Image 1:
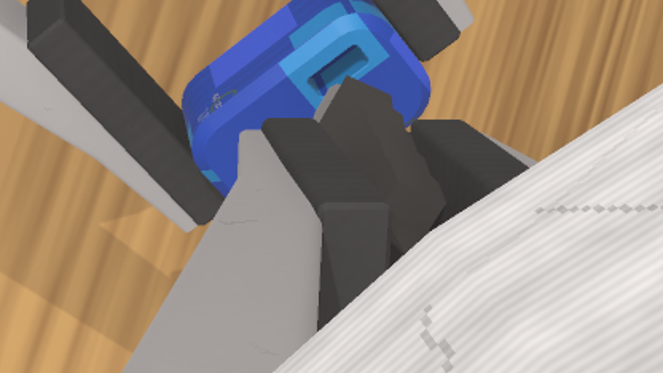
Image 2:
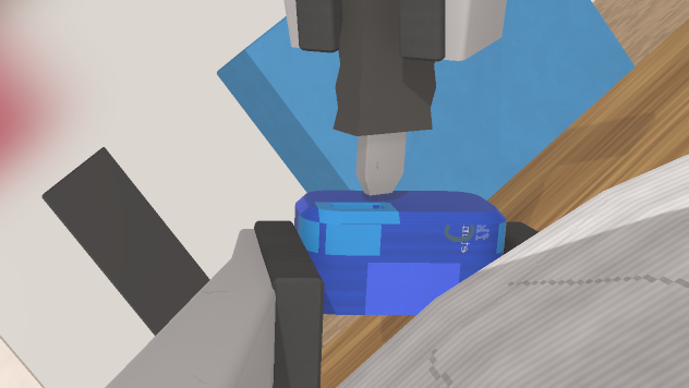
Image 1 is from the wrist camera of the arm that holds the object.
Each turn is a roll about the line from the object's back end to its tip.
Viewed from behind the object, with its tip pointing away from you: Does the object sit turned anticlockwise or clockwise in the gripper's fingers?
clockwise
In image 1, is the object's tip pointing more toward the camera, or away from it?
away
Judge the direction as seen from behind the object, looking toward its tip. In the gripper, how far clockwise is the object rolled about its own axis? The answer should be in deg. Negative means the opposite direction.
24
